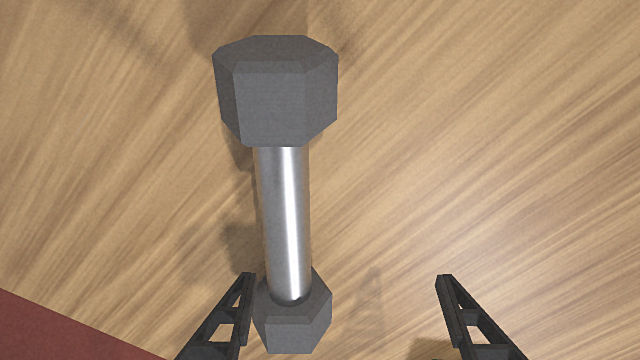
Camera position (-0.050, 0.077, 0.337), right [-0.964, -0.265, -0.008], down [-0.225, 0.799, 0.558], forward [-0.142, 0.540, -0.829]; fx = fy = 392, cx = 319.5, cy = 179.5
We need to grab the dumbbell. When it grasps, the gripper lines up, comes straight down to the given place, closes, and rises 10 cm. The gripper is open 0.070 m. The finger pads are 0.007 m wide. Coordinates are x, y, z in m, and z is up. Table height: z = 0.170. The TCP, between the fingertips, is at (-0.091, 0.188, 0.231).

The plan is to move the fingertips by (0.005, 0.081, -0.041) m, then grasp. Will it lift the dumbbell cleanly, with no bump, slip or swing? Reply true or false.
false
